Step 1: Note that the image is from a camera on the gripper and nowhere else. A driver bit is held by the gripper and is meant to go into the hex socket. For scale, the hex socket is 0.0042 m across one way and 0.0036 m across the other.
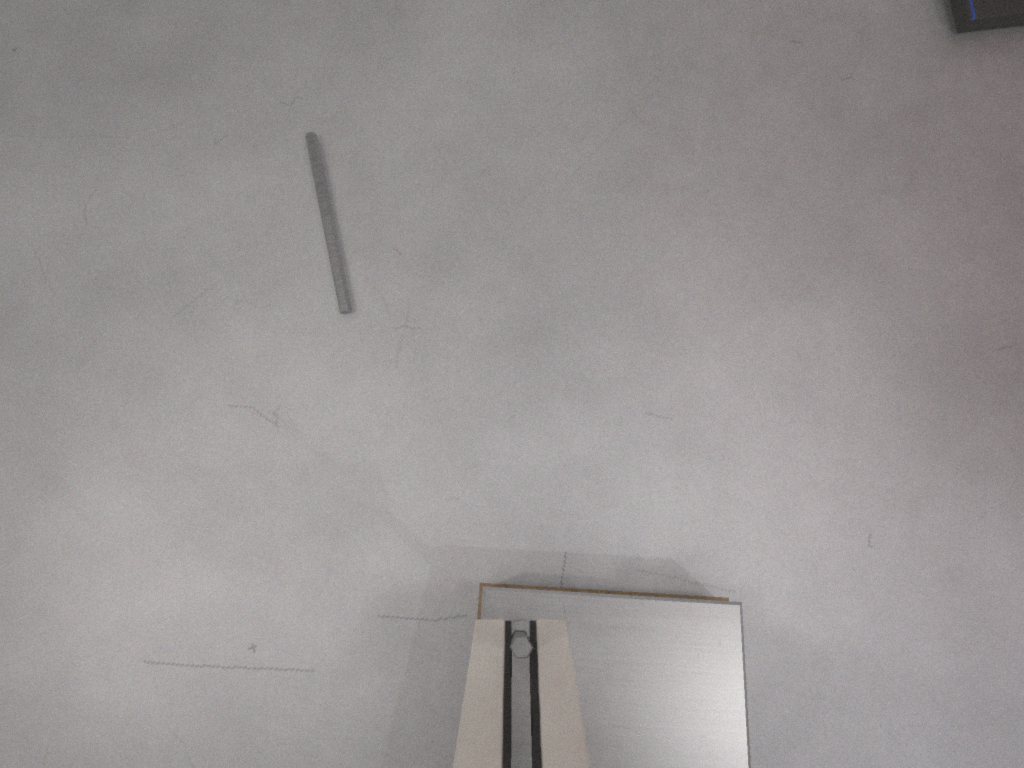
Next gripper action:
Roll the driver bit 3° clockwise, as seen from its tail end. Then slide it straight in.
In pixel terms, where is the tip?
[519, 639]
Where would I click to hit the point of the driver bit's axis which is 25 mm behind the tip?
[520, 642]
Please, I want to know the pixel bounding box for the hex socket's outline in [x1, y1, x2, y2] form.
[511, 630, 528, 647]
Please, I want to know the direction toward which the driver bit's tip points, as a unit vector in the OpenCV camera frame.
[0.01, 0.34, 0.94]
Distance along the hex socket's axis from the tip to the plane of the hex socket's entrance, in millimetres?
Hard to tell from nearly end-on: about 0 to 13 mm. A look from the side would help.
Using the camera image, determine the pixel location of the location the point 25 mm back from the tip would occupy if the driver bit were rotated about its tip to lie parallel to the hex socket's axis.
[520, 642]
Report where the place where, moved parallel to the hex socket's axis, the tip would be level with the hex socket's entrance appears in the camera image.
[519, 639]
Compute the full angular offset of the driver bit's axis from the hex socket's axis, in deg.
0
